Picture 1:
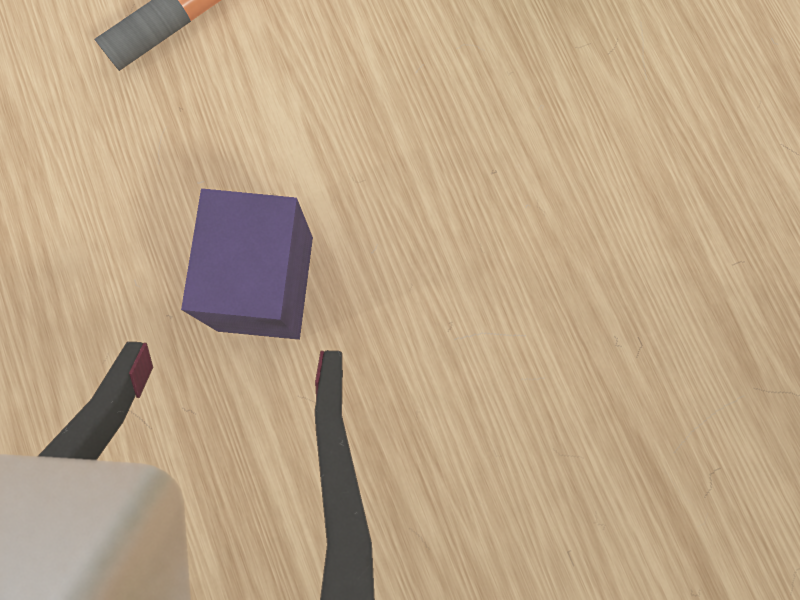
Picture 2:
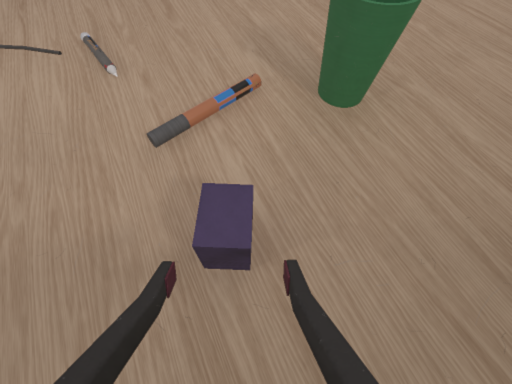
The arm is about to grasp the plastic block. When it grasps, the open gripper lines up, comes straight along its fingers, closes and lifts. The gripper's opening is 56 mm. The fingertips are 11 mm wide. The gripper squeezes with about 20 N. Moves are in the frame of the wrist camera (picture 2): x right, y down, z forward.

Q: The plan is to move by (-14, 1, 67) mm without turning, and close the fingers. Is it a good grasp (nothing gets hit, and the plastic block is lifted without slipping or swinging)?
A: Yes.

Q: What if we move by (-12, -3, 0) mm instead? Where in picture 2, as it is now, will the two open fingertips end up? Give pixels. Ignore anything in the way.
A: (152, 263) and (260, 262)

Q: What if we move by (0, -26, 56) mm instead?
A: (199, 212) and (275, 211)

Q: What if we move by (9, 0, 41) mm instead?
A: (207, 252) and (290, 251)

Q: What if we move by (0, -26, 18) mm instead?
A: (185, 217) and (280, 216)

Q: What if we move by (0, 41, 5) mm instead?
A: (178, 343) and (282, 341)

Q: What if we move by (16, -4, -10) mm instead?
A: (201, 269) and (317, 267)

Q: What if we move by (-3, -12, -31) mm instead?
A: (144, 263) and (283, 261)

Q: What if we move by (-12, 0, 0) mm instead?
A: (152, 269) and (260, 268)
